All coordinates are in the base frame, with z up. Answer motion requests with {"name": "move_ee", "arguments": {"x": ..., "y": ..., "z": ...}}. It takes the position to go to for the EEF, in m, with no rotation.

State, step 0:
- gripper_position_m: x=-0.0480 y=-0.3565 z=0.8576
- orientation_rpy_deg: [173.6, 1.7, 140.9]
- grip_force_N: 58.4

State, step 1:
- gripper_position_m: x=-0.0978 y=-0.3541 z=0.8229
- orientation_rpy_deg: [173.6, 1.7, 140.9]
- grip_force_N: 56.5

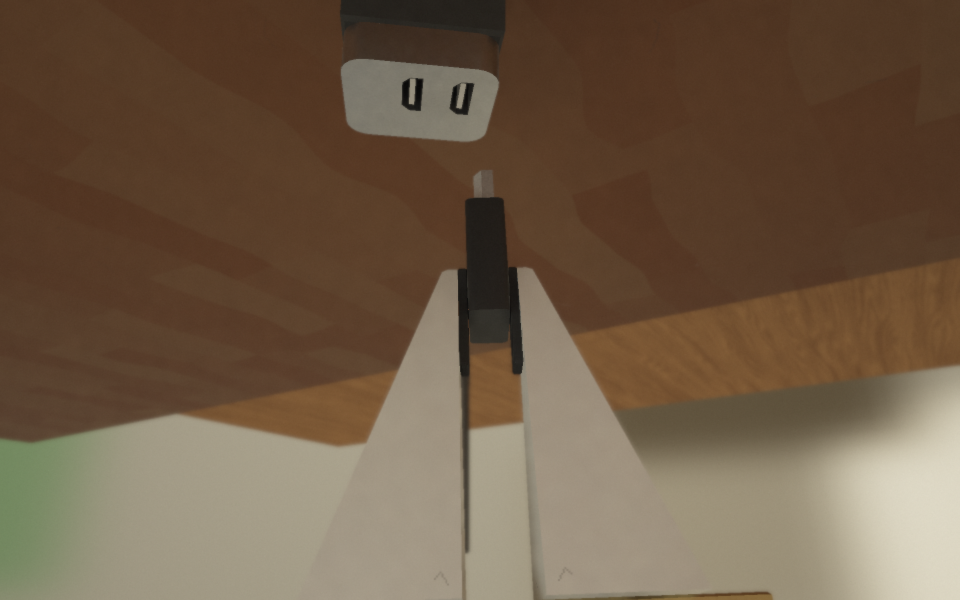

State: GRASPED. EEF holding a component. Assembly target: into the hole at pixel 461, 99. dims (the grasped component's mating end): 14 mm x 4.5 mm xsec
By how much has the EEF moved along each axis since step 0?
x=-0.0498 y=0.0024 z=-0.0347
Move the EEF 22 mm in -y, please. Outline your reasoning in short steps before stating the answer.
Now at x=-0.0978 y=-0.3541 z=0.8229
Move by x=0.0000 y=-0.0220 z=0.0000
x: -0.0978 + 0.0000 = -0.0978
y: -0.3541 - 0.0220 = -0.3761
z: 0.8229 + 0.0000 = 0.8229
So: {"name": "move_ee", "arguments": {"x": -0.0978, "y": -0.3761, "z": 0.8229}}
